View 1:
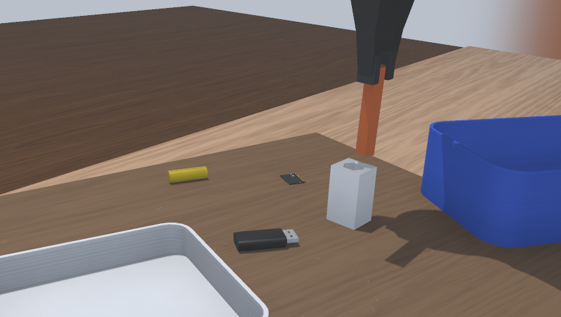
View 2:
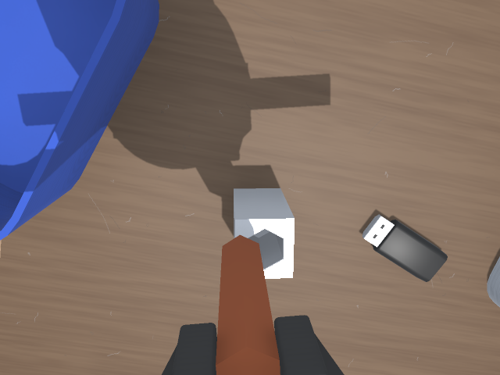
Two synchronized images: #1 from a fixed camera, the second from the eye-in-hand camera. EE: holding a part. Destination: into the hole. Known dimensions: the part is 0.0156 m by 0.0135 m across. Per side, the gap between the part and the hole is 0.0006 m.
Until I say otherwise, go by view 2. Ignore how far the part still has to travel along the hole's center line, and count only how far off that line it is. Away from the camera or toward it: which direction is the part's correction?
Away from the camera.
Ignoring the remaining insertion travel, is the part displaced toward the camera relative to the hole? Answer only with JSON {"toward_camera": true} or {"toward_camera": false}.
{"toward_camera": true}
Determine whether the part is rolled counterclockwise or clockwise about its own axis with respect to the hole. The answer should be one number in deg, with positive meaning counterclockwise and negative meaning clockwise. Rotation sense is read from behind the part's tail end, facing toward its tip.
3
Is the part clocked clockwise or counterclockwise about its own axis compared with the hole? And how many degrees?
Counterclockwise, 3°
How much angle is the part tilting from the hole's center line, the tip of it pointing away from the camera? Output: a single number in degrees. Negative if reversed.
1
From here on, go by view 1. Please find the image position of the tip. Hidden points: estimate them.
x=364, y=152
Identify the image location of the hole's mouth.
x=353, y=166
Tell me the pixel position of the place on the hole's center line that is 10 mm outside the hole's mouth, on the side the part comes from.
x=355, y=153
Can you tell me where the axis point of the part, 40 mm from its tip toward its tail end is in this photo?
x=371, y=100
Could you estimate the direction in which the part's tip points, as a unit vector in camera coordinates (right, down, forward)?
[-0.07, 0.93, 0.36]
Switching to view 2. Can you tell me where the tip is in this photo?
x=241, y=254
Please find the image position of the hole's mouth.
x=264, y=249
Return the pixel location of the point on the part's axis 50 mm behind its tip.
x=246, y=334
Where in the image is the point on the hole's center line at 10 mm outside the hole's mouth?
x=267, y=260
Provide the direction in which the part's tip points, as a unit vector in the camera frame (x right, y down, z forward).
[-0.04, -0.24, 0.97]
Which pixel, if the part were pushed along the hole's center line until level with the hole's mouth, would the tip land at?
x=240, y=244
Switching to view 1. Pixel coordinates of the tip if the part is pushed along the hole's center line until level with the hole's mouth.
x=363, y=163
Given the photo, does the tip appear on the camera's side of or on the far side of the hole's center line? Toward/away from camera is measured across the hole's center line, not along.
Far side
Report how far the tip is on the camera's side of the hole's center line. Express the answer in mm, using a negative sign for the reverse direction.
-7
